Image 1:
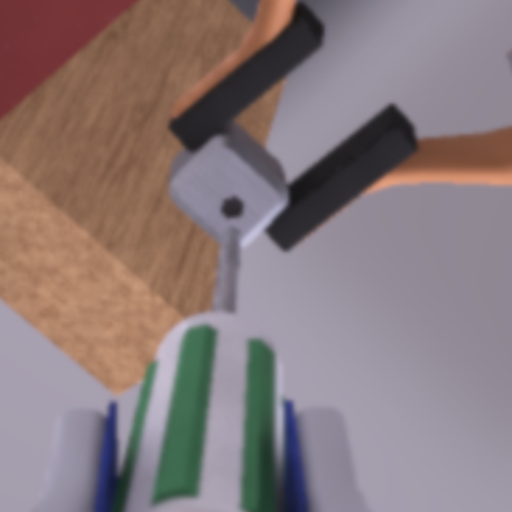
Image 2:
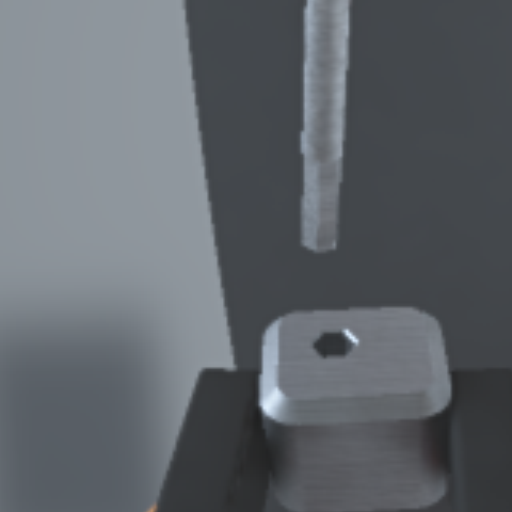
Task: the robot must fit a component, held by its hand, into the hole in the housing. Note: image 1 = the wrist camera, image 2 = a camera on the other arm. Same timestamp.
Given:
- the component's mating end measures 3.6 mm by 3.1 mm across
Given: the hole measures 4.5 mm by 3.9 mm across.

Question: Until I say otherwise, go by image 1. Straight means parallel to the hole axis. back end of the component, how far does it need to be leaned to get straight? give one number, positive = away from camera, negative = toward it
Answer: +3°

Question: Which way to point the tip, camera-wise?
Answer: Toward the camera.

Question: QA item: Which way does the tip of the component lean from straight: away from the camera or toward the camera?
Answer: The tip leans 3° away from the camera.

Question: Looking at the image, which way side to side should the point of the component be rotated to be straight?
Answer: Left

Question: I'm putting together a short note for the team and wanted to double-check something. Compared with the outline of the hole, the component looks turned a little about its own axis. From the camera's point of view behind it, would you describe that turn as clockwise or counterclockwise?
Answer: Counterclockwise

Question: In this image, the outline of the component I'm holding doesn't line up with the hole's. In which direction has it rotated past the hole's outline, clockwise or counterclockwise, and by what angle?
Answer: Counterclockwise, 20°.

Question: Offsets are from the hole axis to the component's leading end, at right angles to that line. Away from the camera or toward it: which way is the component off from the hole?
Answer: away

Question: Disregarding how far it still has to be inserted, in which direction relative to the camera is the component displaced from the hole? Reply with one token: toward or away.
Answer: away

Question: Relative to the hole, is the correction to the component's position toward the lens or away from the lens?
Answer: Toward the lens
